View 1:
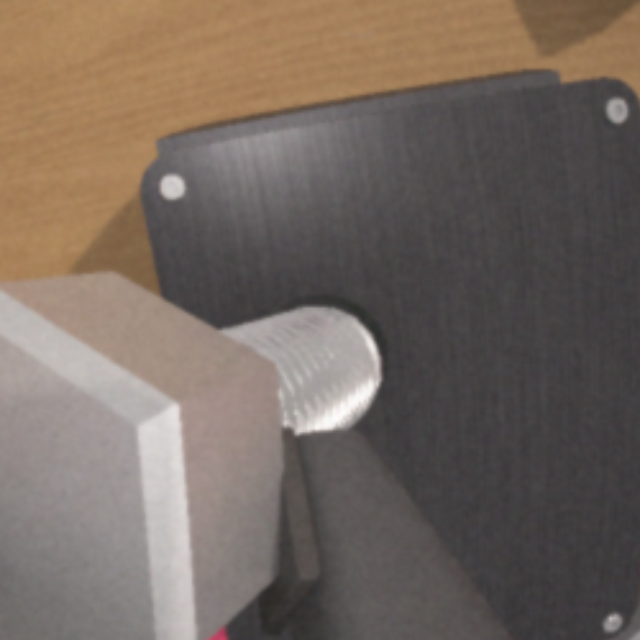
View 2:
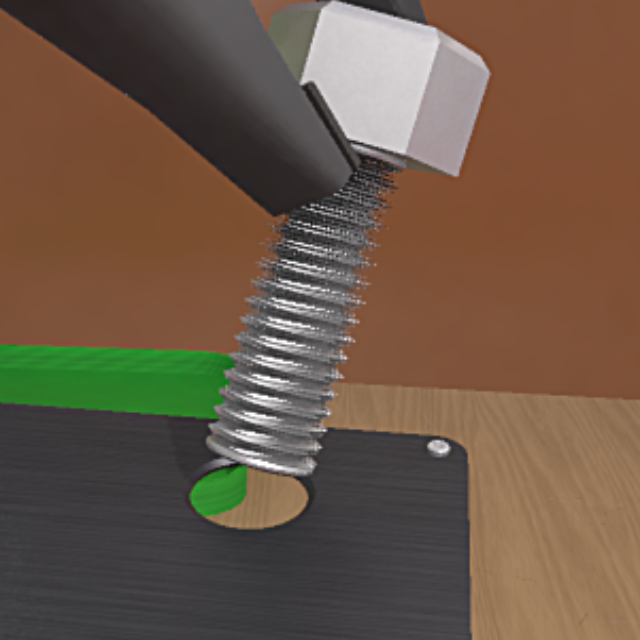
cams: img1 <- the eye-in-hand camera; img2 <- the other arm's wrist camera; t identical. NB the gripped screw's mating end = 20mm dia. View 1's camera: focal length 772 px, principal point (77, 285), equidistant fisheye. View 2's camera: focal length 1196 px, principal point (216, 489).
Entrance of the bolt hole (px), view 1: (318, 363)
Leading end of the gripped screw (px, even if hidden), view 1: (322, 368)
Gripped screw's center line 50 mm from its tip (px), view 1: (153, 449)
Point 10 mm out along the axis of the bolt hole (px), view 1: (323, 385)
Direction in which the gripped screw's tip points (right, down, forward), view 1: [0.60, -0.07, 0.79]
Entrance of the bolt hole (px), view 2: (249, 490)
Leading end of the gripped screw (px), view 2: (258, 459)
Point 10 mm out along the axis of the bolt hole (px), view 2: (249, 442)
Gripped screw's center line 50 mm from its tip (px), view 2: (343, 171)
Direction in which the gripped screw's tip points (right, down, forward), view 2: [-0.27, 0.94, 0.23]
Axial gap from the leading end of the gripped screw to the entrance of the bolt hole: 6.8 mm
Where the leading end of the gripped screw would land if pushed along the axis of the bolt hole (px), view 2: (257, 491)
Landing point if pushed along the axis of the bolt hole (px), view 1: (318, 354)

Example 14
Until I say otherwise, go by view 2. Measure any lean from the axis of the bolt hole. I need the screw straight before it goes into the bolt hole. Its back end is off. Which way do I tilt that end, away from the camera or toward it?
Toward the camera.

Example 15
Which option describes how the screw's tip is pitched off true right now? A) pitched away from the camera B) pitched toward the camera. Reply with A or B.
B

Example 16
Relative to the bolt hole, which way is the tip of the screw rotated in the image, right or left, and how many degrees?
Left, 15 degrees

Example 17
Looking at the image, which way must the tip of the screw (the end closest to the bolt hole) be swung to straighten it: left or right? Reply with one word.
right

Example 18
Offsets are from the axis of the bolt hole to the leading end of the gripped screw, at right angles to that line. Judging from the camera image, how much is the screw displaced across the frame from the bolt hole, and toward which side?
1.5 mm toward the right

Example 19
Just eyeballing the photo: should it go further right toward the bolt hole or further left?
It should go further left.

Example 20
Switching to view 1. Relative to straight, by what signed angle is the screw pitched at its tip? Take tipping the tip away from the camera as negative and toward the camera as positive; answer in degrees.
-15°

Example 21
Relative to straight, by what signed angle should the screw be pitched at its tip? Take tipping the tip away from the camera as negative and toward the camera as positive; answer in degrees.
+15°
